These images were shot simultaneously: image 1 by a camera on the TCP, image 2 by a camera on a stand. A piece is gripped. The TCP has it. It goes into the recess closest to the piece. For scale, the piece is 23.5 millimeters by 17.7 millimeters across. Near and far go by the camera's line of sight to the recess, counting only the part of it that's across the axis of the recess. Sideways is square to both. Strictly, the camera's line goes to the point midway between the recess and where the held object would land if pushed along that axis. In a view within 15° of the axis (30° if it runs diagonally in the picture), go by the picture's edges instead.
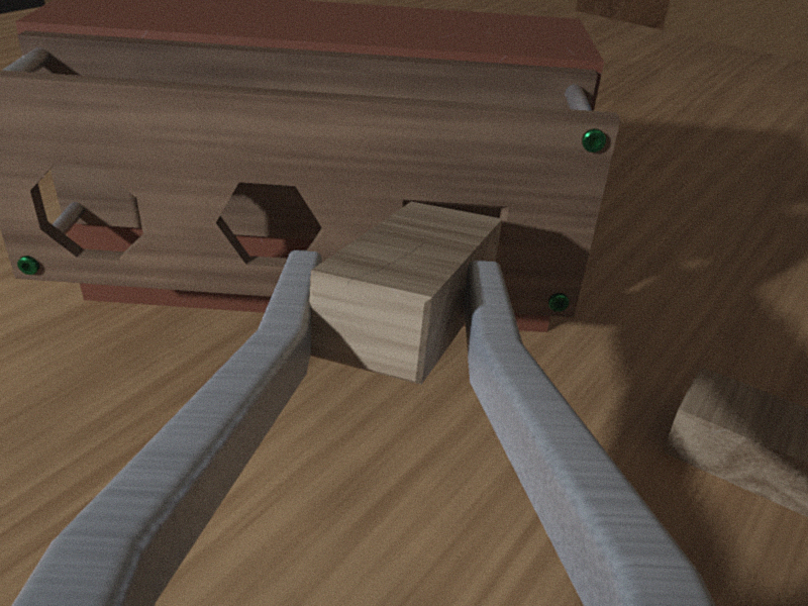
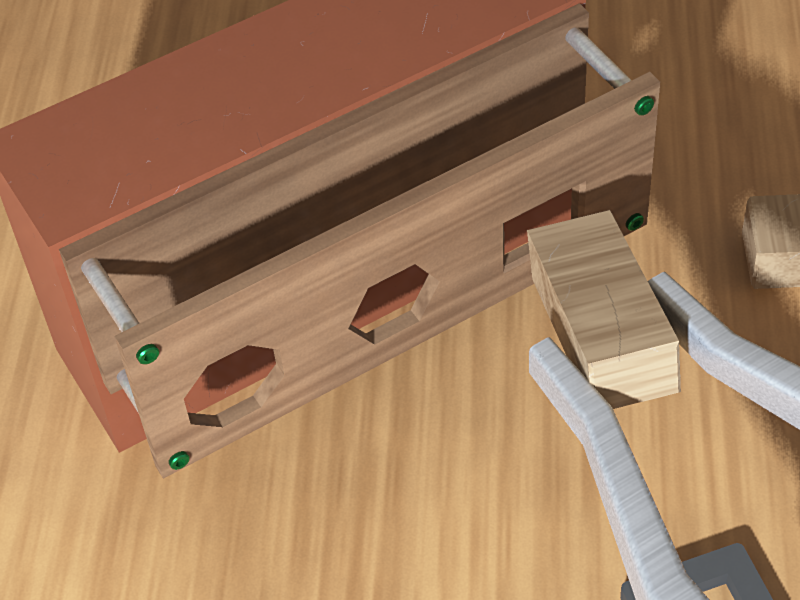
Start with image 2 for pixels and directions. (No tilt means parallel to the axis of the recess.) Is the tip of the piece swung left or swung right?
It's swung right.
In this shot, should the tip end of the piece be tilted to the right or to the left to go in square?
It should be tilted to the left.
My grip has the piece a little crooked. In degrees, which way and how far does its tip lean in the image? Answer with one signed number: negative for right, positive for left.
-11°
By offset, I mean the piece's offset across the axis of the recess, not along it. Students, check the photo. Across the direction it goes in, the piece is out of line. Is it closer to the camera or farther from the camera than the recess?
Closer
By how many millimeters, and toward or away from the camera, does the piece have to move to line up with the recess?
6.2 mm away from the camera.
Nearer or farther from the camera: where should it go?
farther
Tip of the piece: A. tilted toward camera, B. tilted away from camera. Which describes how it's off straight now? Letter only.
B
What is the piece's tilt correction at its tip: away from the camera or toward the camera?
The tip needs 19° toward the camera.
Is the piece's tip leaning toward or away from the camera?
It's leaning away from the camera.
